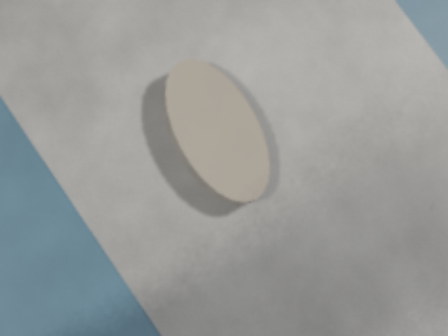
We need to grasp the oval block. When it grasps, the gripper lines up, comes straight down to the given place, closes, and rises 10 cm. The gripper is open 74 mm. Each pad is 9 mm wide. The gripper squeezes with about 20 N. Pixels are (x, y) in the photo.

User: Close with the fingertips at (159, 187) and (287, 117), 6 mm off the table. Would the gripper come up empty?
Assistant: No.
